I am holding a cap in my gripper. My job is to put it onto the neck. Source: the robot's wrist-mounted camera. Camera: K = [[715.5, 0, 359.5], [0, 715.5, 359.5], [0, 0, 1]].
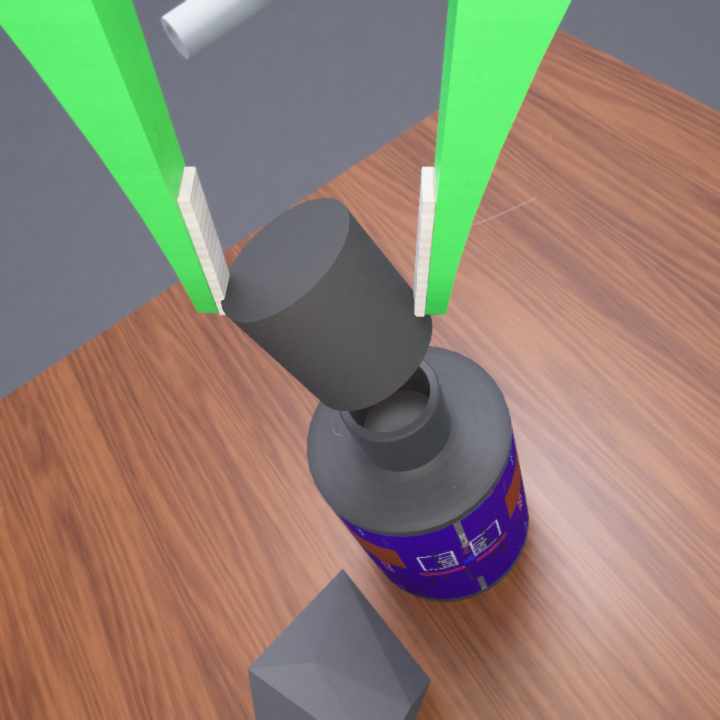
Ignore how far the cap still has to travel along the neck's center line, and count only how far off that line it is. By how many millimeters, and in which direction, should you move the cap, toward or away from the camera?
5.3 mm away from the camera
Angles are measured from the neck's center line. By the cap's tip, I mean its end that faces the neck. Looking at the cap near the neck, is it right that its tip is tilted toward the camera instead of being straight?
Yes
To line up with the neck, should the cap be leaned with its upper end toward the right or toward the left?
Its upper end should be leaned toward the right.
